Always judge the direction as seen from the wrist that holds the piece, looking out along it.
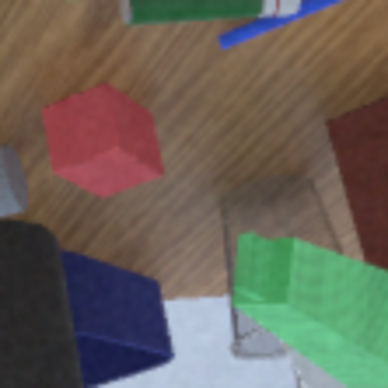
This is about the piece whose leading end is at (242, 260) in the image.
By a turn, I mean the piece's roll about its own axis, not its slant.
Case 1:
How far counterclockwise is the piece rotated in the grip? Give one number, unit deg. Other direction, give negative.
18.2
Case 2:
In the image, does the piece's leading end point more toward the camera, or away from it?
toward
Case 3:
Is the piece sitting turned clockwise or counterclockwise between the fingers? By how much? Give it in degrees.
counterclockwise, 18.2°
